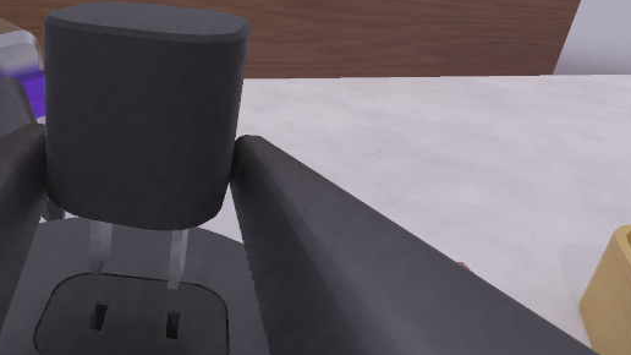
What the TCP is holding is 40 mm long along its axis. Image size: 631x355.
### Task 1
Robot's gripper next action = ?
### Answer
Turn the held mains plug 8 deg counterclockwise, as seen from its upper end. Then slide it straight in.
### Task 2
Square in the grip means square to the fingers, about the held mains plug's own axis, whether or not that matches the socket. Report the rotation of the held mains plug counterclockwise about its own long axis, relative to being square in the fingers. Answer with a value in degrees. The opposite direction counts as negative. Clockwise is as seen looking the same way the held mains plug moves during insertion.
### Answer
-14
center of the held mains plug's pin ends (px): [137, 272]
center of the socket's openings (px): [135, 319]
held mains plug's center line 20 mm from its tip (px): [145, 157]
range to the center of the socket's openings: 9.4 cm
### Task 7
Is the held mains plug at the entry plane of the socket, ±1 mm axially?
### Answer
no
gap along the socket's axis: 9.5 mm
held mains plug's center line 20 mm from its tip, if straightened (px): [145, 157]
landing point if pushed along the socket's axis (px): [134, 319]
